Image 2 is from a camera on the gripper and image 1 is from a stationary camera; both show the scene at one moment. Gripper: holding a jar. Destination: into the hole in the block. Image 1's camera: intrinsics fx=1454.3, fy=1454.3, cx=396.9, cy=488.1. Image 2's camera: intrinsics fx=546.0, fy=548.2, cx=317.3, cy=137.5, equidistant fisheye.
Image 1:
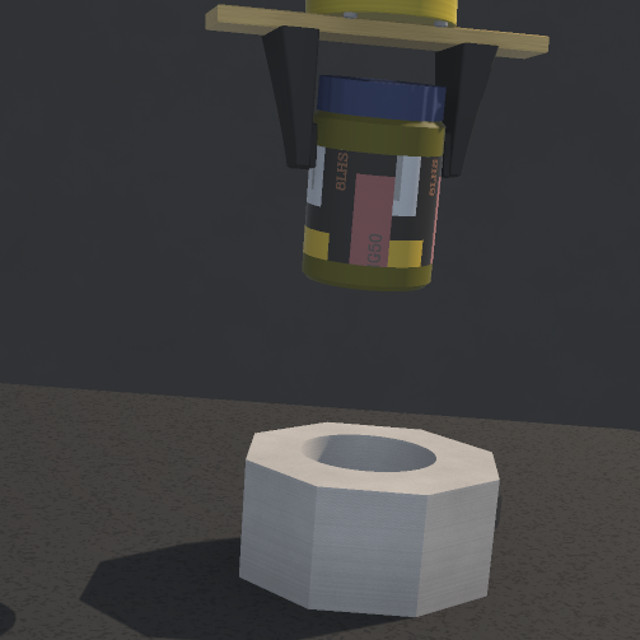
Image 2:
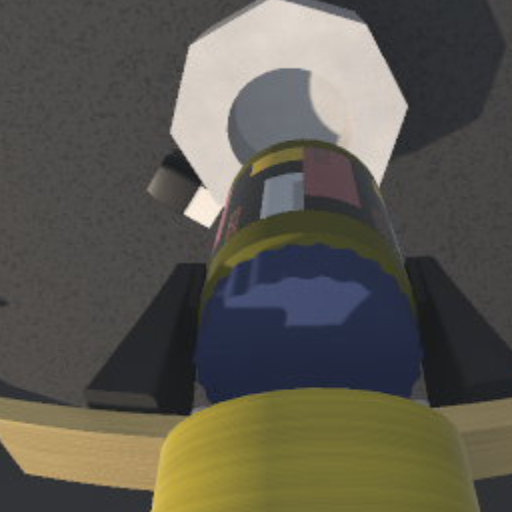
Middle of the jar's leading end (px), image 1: (365, 280)
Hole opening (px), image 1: (368, 452)
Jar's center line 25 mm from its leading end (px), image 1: (371, 214)
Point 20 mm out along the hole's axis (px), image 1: (372, 403)
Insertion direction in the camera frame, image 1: [-0.08, 0.96, 0.28]
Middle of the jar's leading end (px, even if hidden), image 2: (304, 210)
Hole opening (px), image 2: (289, 129)
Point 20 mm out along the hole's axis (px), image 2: (289, 146)
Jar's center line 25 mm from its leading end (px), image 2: (305, 250)
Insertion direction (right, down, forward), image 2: [-0.04, -0.34, 0.94]
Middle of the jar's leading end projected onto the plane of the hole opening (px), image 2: (302, 138)
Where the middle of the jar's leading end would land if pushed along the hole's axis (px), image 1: (352, 449)
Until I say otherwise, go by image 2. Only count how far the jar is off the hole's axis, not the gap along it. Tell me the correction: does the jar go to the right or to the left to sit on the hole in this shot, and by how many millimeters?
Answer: To the left, 5.3 millimeters
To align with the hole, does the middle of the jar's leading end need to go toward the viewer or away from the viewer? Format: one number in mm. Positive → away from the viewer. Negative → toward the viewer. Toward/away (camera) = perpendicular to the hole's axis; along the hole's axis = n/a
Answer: -4.1
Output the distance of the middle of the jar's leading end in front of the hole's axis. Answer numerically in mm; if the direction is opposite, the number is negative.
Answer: -4.1
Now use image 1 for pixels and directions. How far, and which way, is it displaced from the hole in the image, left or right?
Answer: 6.2 mm left
